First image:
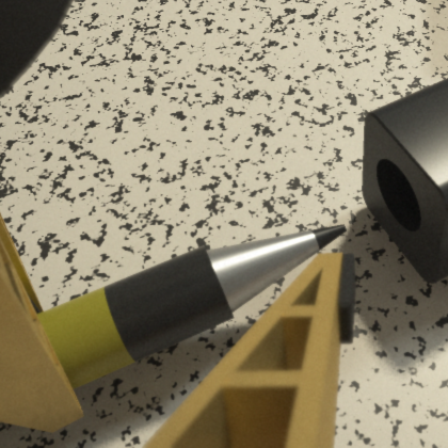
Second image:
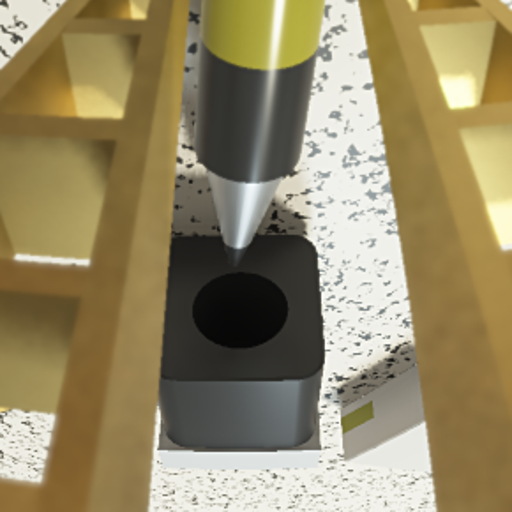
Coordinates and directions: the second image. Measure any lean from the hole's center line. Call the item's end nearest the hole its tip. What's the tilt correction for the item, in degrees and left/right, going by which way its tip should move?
6° right
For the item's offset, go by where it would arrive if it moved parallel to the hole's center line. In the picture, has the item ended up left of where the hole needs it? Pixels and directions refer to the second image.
Yes
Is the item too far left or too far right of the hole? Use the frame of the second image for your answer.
left
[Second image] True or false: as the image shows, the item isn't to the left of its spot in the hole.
False
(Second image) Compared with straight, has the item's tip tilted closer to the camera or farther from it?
Closer to the camera.
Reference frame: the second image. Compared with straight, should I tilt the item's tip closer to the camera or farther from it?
Farther from the camera.
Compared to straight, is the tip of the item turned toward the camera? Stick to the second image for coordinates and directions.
Yes
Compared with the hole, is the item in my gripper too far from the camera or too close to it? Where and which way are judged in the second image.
It's too far from the camera.
